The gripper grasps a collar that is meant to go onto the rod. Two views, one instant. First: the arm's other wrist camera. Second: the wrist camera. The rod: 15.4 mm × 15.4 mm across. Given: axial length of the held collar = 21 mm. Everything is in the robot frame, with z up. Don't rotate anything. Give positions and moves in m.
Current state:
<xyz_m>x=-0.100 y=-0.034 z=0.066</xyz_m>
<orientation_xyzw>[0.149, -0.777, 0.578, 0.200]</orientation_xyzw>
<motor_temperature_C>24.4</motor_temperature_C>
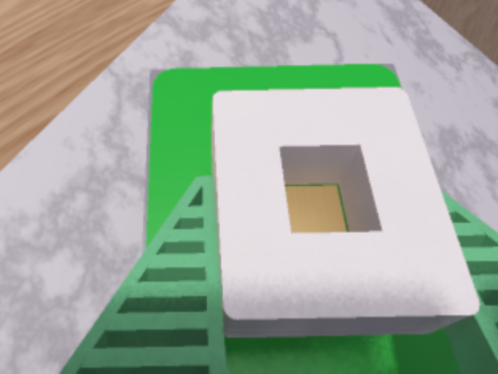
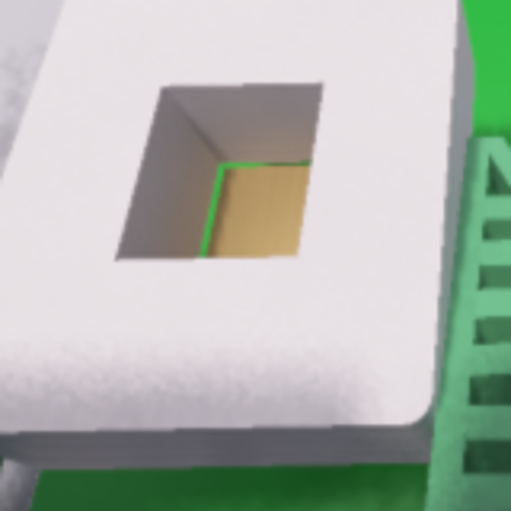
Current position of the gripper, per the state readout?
x=-0.100 y=-0.034 z=0.066
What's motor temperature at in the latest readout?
24.4 C
